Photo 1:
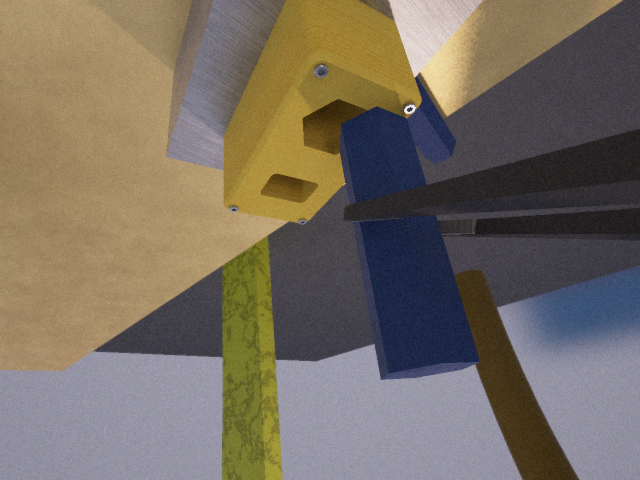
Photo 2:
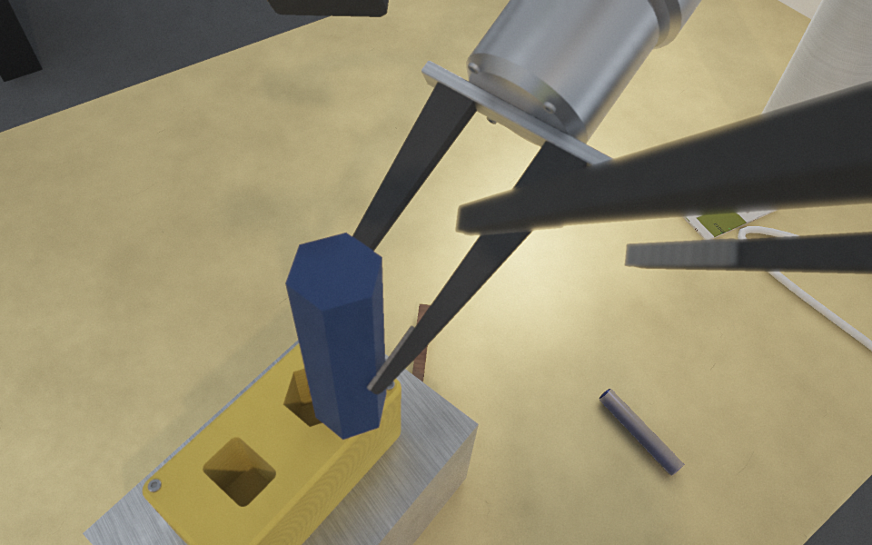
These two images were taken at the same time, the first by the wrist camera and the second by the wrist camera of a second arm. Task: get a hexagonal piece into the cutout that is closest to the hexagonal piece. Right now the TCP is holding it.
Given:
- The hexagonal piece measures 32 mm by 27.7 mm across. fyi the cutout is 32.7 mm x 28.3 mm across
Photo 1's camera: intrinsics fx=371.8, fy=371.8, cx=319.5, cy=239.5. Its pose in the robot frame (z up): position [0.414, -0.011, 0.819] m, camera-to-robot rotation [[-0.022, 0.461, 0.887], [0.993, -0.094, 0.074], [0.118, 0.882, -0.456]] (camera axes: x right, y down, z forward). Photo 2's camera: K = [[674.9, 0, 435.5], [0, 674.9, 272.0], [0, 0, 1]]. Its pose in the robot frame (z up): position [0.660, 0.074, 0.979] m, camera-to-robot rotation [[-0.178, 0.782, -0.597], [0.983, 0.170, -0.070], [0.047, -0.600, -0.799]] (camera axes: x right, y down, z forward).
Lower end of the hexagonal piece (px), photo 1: [371, 134]
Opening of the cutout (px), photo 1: [336, 129]
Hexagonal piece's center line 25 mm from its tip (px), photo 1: [382, 181]
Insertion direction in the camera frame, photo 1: [-0.12, -0.88, 0.46]
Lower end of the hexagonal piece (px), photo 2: [351, 405]
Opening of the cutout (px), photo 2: [319, 392]
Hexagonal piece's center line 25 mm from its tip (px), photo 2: [348, 378]
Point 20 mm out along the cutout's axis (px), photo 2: [315, 371]
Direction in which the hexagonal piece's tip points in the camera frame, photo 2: [-0.05, 0.60, 0.80]
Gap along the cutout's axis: 1 mm
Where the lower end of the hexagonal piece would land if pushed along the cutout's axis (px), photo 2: [351, 406]
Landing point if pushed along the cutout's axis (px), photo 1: [371, 132]
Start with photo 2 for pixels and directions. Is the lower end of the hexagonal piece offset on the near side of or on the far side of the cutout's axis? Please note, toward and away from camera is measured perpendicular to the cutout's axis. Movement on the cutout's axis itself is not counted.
Near side
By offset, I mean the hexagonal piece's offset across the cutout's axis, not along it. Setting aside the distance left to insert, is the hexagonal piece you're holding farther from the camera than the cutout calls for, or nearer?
Nearer
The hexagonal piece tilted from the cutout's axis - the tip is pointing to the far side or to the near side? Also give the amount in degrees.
0°
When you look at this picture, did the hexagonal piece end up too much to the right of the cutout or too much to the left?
right
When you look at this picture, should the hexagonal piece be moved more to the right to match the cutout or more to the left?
left
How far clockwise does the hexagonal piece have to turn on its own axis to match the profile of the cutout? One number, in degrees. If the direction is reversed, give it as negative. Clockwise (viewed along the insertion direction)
0
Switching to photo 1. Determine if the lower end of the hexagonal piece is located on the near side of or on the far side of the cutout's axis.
Far side
